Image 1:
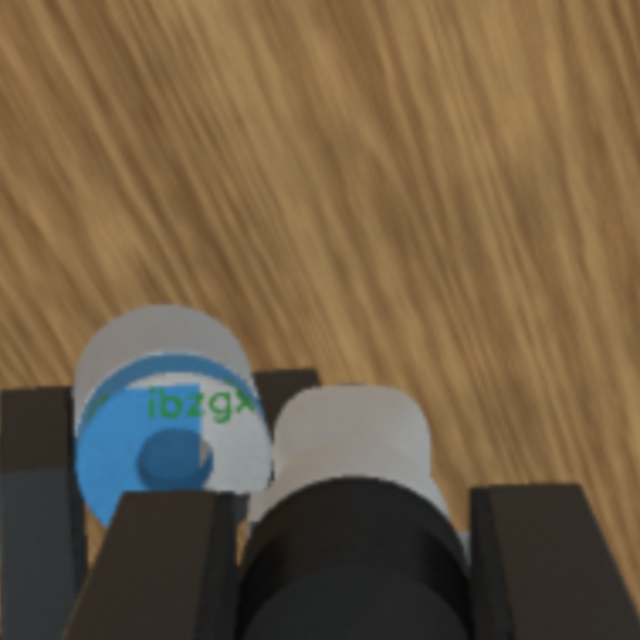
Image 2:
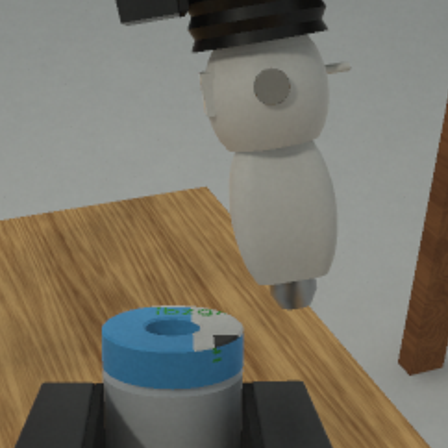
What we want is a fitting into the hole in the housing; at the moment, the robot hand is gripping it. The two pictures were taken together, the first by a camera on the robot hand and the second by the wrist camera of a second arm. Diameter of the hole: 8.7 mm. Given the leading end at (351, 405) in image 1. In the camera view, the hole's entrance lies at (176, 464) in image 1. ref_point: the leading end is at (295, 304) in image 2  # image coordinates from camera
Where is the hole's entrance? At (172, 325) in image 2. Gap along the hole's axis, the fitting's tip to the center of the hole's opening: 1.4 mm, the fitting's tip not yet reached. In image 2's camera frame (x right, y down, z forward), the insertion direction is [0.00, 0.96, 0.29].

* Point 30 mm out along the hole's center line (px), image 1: (198, 595)
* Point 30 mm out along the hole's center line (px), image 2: (171, 131)
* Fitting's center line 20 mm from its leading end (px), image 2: (278, 183)
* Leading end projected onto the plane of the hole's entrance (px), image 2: (295, 312)
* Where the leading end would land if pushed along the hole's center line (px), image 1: (348, 400)
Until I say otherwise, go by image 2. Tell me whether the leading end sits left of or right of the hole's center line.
Right
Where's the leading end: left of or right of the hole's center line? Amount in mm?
19 mm right
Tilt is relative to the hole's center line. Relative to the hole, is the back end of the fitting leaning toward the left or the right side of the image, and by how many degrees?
Toward the left side, 9 degrees
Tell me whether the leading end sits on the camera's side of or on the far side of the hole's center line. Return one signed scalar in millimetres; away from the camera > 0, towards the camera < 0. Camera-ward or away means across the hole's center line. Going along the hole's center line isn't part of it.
8
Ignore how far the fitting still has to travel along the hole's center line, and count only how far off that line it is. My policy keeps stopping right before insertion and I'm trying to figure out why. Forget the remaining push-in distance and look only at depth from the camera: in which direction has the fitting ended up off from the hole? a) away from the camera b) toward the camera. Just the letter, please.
a
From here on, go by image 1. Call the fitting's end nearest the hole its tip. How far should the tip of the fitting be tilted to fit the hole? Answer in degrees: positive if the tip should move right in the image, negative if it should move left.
-9°
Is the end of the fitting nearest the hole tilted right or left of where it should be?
right
